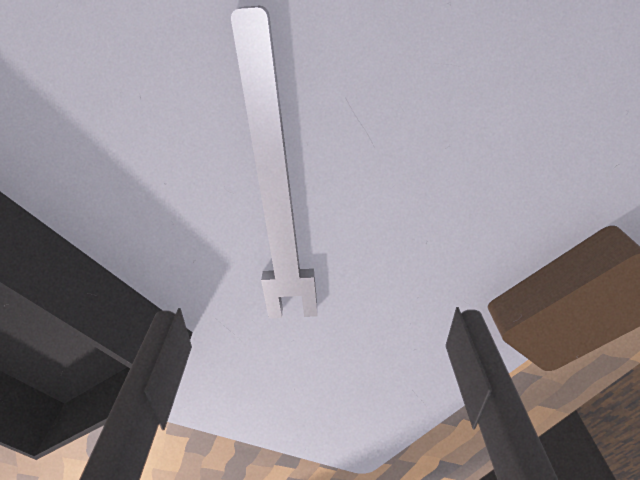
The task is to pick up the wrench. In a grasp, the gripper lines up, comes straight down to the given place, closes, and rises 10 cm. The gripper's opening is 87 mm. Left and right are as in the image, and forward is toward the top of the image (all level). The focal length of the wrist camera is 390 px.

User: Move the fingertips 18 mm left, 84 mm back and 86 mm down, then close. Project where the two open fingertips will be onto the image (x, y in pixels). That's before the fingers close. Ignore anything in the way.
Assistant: [222, 315] and [359, 314]

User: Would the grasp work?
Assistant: Yes.
